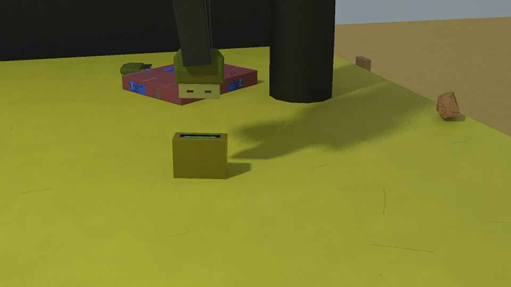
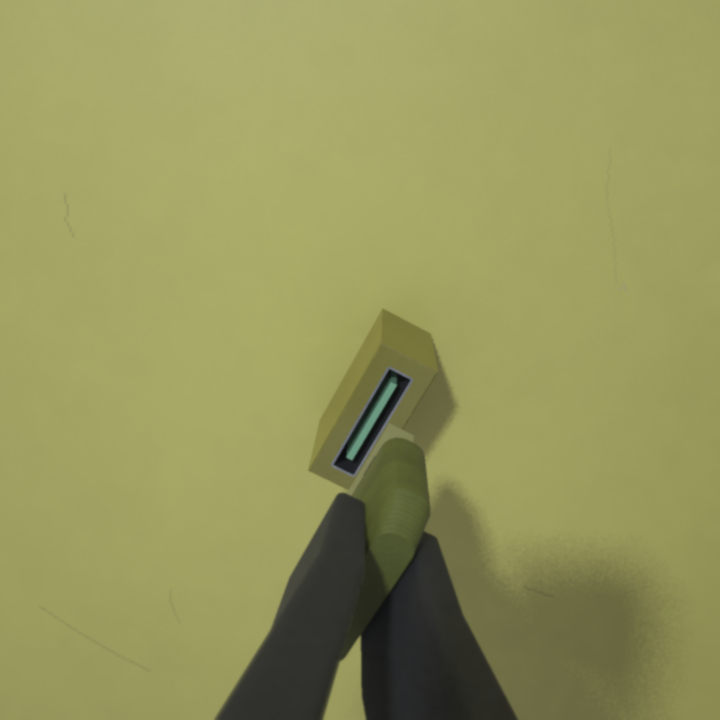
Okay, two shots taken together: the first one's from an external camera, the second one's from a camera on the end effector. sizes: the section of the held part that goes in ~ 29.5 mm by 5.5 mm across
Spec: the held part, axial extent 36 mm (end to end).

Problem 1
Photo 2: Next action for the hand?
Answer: It's lined up and straight, so slide it straight in.
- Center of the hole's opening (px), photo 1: (200, 136)
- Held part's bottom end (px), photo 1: (199, 97)
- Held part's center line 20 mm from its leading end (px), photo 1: (199, 70)
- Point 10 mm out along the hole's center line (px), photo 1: (199, 123)
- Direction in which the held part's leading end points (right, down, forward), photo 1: [-0.01, 0.94, 0.34]
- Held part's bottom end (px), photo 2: (366, 484)
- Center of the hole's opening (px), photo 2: (370, 423)
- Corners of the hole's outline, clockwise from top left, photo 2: (389, 368), (411, 379), (353, 475), (332, 464)
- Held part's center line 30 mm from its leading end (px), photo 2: (361, 577)
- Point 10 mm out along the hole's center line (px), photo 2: (369, 441)
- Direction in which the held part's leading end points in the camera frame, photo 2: [0.04, -0.34, 0.94]
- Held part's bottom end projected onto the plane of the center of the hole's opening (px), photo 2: (370, 423)
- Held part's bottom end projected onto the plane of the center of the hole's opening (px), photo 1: (200, 136)
